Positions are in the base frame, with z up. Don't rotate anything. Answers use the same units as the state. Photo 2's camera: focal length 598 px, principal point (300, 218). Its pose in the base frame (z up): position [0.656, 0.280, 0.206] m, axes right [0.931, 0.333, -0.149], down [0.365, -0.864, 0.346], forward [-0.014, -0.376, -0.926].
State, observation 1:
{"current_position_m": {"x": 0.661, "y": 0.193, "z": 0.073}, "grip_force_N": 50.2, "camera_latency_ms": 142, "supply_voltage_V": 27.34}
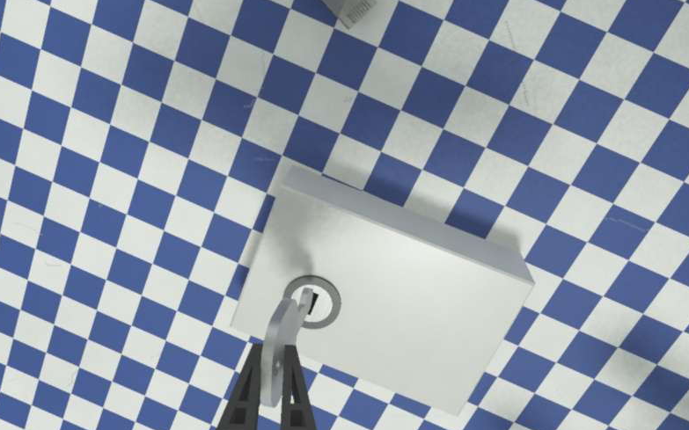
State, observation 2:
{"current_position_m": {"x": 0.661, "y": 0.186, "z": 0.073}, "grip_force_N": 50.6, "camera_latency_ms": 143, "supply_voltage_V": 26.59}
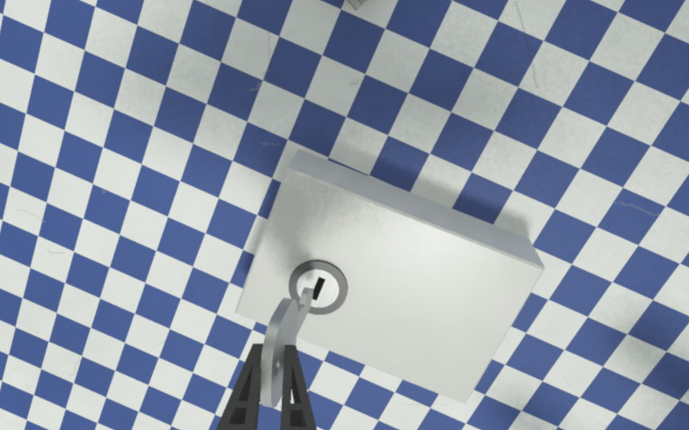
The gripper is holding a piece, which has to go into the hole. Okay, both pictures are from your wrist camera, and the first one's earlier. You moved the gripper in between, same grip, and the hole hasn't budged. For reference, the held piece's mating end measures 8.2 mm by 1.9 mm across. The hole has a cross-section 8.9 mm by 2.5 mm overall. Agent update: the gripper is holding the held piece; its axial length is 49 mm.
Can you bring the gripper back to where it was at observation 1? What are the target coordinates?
{"x": 0.661, "y": 0.193, "z": 0.073}

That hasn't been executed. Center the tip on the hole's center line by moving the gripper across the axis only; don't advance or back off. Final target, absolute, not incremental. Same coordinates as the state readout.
{"x": 0.663, "y": 0.183, "z": 0.073}
